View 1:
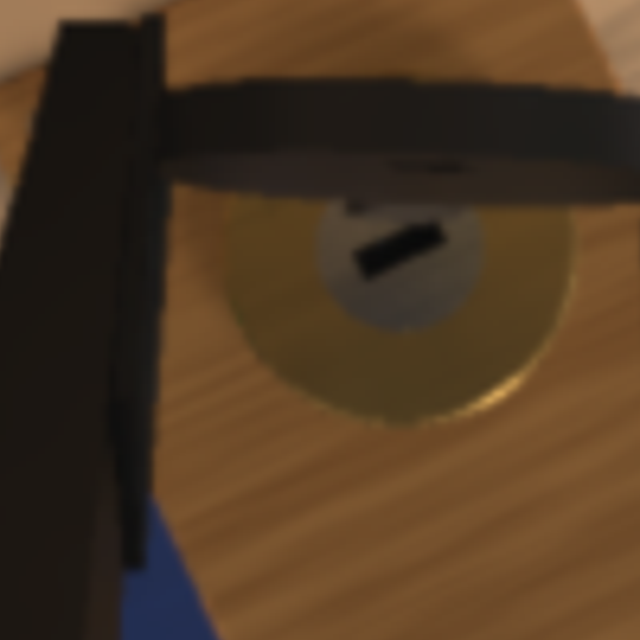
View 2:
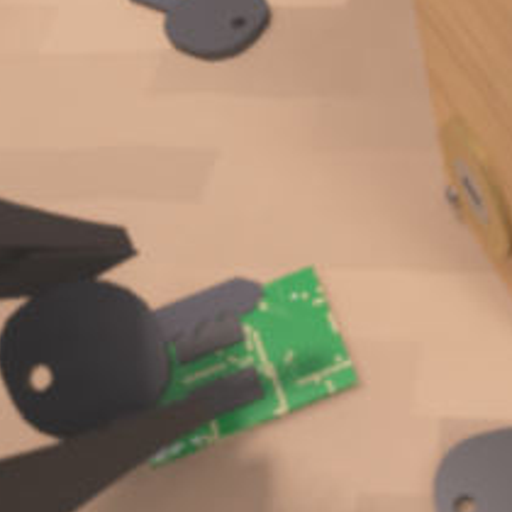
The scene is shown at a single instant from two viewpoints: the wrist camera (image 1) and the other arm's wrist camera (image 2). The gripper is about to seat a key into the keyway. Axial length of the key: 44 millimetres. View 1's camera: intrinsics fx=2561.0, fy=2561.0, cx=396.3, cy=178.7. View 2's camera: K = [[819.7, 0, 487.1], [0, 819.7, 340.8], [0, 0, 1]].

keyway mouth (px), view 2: x=472, y=191
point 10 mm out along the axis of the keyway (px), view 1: x=400, y=236
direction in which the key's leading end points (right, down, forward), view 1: [-0.04, 0.09, 0.99]
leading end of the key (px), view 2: x=262, y=288
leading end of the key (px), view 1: x=396, y=203
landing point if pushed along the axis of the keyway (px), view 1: x=393, y=256
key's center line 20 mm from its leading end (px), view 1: x=412, y=170
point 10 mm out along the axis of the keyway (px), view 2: x=422, y=213
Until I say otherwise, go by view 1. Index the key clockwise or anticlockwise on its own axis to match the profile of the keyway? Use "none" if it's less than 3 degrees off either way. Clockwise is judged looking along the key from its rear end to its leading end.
anticlockwise
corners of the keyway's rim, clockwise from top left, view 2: x=462, y=173, x=480, y=200, x=481, y=209, x=464, y=183
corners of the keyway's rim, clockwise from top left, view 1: x=350, y=252, x=434, y=211, x=449, y=242, x=365, y=282
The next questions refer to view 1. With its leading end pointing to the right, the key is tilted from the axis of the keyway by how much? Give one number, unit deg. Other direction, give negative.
-2.2
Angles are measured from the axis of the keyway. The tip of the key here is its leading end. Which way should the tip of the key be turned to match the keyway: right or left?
Right
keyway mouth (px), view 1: x=400, y=247
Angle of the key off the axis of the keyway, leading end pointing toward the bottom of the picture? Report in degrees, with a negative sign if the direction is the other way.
-0.7
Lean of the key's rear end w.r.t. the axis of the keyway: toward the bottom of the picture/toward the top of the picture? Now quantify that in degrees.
0.7 degrees down
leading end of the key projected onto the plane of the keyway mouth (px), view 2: x=473, y=193
